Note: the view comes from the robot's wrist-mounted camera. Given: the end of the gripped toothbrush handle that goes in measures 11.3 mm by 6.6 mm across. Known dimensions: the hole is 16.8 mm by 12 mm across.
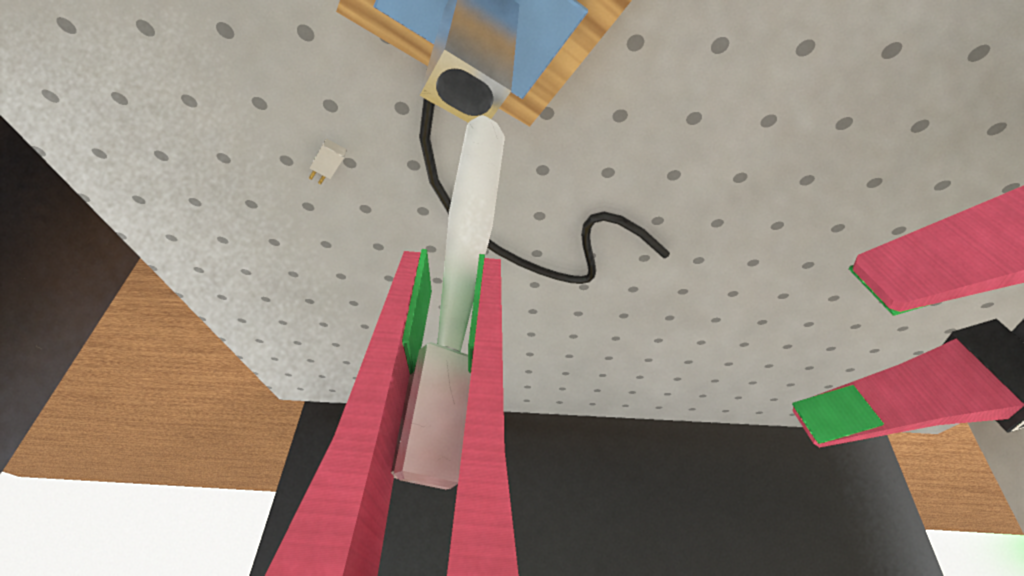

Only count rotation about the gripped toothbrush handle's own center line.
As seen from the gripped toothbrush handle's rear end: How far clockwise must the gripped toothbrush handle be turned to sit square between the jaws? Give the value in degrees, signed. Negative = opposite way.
-30
